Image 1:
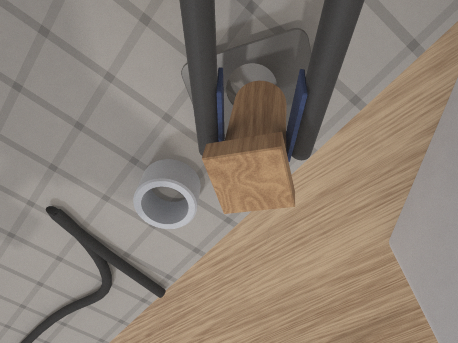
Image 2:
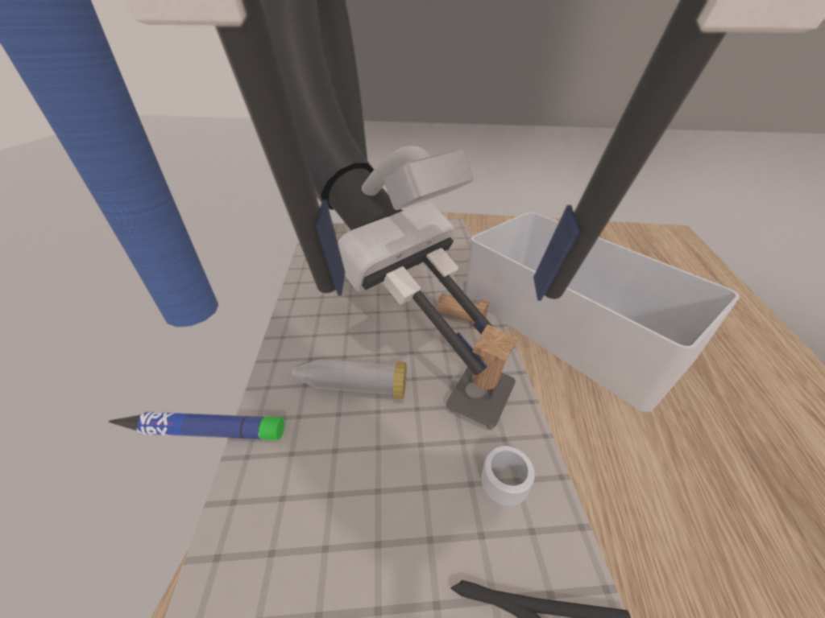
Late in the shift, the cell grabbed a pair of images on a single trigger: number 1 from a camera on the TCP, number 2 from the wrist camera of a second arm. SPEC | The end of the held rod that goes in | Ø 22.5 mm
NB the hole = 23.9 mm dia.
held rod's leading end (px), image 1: (260, 104)
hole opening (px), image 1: (251, 89)
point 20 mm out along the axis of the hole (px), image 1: (252, 104)
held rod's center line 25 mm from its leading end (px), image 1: (256, 136)
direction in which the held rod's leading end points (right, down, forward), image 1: [0.13, -0.63, 0.77]
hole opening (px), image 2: (479, 390)
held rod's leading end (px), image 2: (485, 377)
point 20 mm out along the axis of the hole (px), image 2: (481, 375)
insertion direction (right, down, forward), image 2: [0.01, 0.78, 0.63]
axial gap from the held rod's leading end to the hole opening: 15 mm
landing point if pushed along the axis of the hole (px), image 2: (483, 389)
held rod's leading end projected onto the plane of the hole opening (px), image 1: (258, 92)
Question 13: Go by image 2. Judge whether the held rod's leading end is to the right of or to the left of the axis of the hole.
right
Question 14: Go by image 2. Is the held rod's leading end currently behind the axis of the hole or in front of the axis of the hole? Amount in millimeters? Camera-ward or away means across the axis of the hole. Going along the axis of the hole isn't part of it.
2 mm behind
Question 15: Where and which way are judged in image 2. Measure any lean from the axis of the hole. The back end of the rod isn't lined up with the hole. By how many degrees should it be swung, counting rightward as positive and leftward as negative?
-3.1°
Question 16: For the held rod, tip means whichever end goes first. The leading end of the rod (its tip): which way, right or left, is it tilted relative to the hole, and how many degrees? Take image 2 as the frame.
Left, 3.1°
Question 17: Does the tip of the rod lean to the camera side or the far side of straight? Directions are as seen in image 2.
It leans to the far side, by 8.6°.
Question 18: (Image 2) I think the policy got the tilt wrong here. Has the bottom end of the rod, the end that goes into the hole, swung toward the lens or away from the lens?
away
